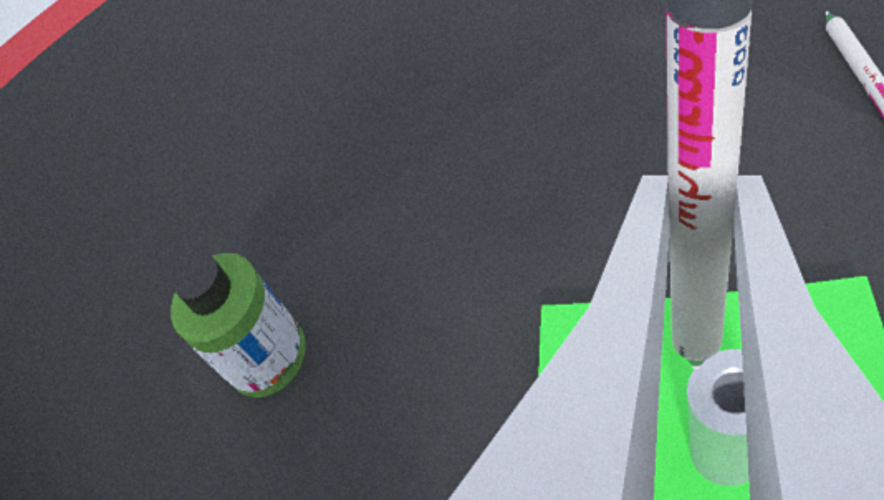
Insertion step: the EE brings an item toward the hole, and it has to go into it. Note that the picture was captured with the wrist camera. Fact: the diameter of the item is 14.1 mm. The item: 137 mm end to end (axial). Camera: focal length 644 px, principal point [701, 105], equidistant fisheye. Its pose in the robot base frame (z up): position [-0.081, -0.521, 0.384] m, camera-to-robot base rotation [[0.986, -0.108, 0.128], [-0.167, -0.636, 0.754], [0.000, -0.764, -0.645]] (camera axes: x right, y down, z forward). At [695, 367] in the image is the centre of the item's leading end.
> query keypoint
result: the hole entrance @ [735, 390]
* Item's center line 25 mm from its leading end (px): [697, 325]
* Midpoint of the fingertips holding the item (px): [701, 199]
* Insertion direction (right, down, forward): [0.00, 0.76, 0.64]
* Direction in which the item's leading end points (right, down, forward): [-0.02, 0.77, 0.64]
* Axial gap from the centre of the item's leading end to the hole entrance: 6 mm
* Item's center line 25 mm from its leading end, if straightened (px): [695, 326]
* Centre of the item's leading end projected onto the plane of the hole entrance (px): [696, 376]

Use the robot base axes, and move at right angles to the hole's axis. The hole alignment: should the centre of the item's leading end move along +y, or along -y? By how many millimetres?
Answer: -y, 7 mm

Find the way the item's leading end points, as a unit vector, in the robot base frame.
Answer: [-0.03, -0.01, -1.00]

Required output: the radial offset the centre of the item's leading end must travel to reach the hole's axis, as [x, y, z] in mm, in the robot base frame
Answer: [11.1, -7.1, 0.0]

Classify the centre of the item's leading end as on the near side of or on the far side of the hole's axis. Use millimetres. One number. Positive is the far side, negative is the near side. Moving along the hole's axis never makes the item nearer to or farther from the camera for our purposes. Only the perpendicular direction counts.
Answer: +5

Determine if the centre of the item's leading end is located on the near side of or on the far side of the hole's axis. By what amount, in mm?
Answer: Far side, 5 mm

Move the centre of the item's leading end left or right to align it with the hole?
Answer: Right

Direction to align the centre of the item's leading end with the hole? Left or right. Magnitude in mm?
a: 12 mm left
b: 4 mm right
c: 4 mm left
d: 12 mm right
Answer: d
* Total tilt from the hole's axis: 1.5 degrees
